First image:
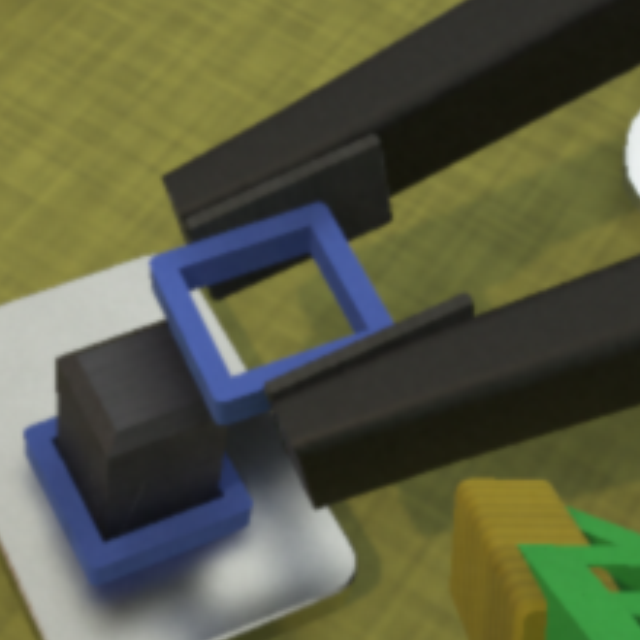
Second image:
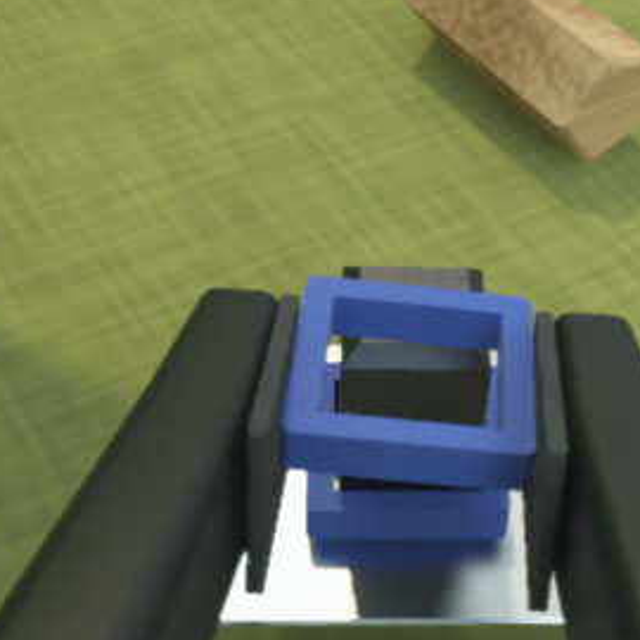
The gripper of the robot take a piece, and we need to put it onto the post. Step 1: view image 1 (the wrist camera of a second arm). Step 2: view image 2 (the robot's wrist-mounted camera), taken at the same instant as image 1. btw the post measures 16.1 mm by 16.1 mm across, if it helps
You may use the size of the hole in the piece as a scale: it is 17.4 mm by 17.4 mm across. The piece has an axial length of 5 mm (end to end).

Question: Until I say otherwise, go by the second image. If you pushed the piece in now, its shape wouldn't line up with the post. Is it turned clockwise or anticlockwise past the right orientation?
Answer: It's turned clockwise past it.
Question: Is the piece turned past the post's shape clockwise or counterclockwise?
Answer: clockwise
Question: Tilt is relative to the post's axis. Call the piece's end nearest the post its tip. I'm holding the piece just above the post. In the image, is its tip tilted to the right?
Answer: No
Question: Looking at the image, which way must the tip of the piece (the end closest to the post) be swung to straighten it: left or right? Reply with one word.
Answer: right
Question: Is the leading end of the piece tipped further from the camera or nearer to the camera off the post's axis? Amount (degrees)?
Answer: nearer, 5°
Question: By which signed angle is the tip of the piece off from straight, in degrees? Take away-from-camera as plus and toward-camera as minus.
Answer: -5°
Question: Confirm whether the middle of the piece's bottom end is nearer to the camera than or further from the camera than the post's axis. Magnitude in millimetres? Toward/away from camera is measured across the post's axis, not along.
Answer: nearer, 16.9 mm
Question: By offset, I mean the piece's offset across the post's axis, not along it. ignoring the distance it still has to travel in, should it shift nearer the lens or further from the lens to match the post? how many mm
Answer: further from the lens, 16.9 mm
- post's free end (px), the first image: (142, 376)
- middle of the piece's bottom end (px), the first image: (272, 324)
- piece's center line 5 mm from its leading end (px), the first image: (272, 299)
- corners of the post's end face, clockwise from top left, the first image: (76, 355), (165, 323), (208, 397), (117, 431)
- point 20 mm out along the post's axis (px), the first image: (147, 274)
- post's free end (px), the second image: (415, 303)
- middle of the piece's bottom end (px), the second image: (410, 398)
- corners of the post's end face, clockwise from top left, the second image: (360, 265), (467, 267), (473, 343), (360, 342)
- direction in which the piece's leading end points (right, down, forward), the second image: [-0.13, 0.81, 0.58]
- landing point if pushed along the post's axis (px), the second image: (408, 418)
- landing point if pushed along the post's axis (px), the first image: (269, 338)
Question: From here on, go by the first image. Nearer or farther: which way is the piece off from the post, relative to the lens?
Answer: Farther
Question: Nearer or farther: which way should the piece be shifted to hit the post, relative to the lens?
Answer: Nearer
